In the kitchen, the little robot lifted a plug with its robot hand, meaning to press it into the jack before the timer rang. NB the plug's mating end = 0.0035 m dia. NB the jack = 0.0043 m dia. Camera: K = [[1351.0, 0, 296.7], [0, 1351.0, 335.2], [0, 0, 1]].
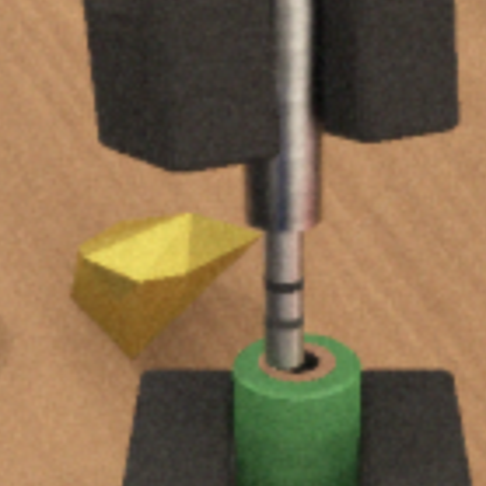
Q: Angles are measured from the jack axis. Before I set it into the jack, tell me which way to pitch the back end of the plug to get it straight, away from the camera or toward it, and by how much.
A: Toward the camera by 4°

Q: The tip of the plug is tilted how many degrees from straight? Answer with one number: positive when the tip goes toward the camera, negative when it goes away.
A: +4°

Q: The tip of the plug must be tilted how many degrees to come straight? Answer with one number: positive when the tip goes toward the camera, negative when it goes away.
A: -4°

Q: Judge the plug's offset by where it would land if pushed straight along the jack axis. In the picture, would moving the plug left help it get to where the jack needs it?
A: No

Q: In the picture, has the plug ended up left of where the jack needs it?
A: Yes
